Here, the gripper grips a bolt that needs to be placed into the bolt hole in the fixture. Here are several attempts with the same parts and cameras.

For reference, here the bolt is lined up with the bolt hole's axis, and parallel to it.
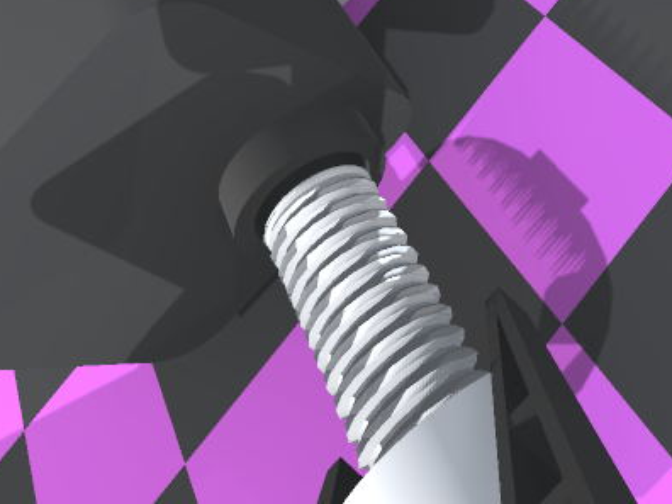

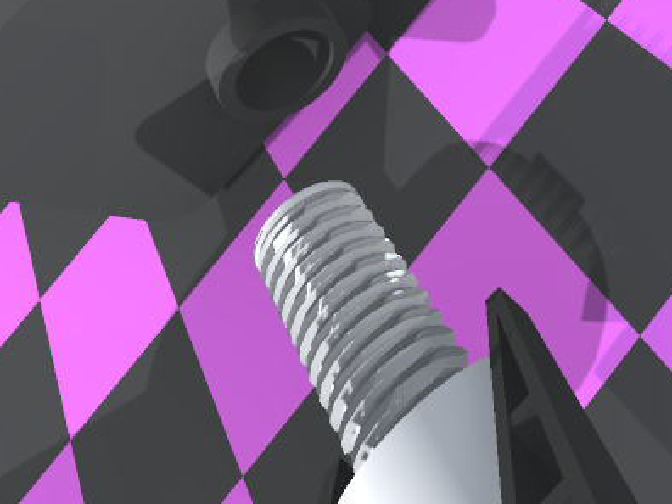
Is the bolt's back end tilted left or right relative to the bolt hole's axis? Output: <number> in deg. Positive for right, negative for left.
4

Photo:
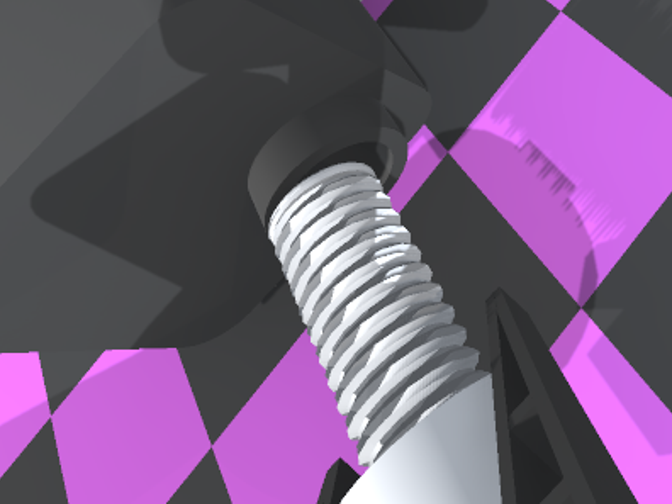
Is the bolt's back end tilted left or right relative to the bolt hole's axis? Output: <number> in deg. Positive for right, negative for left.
-1

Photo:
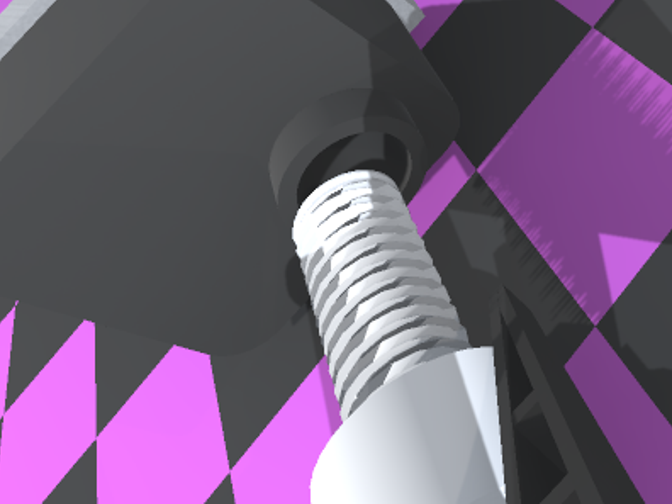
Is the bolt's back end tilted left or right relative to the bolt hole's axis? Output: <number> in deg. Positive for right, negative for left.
0

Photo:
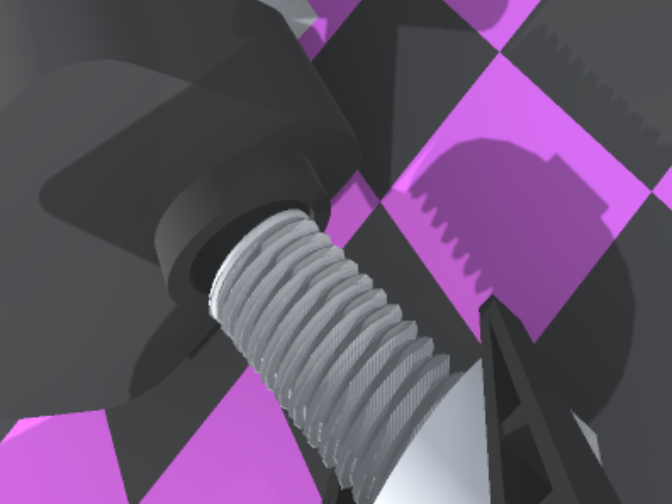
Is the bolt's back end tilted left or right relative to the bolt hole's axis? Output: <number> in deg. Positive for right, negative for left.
16

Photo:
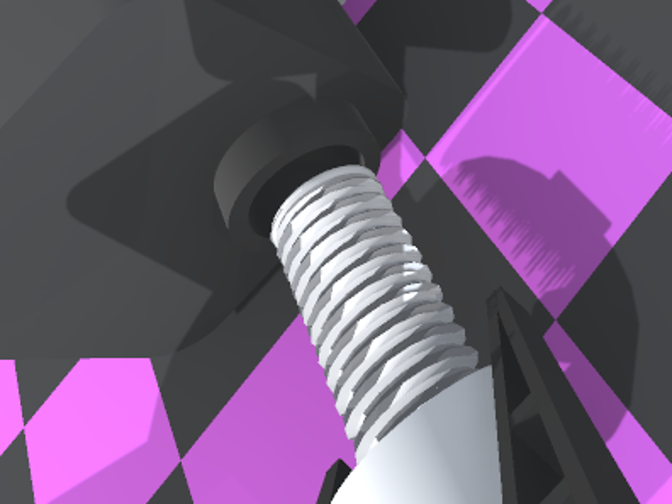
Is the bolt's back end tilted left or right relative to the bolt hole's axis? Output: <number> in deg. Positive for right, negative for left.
-1

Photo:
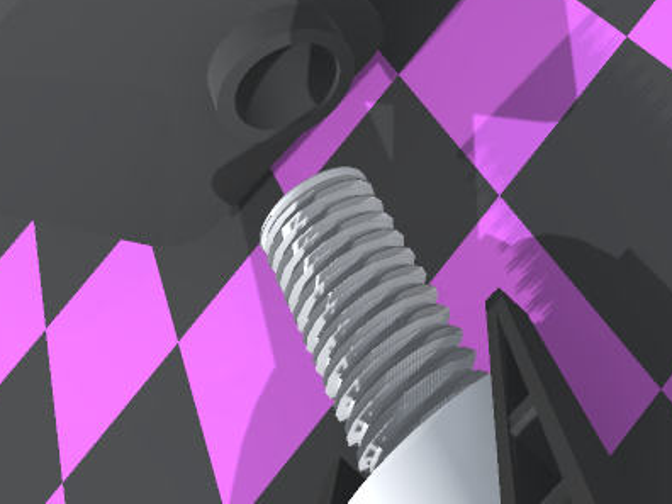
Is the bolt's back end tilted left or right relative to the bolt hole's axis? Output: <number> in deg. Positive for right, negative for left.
4

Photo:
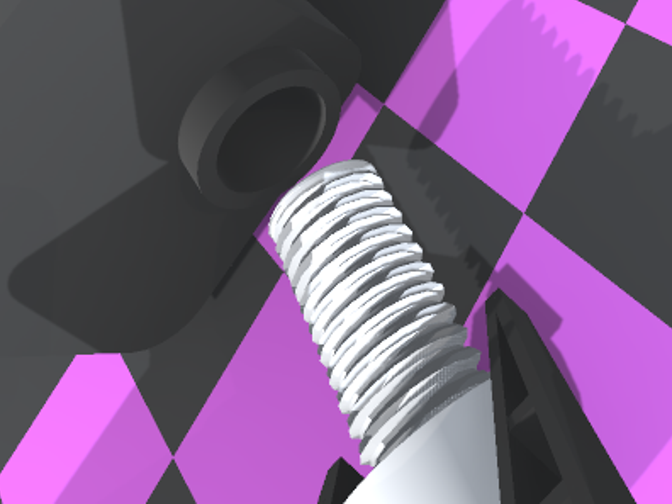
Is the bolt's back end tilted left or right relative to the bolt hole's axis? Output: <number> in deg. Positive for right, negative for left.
-11
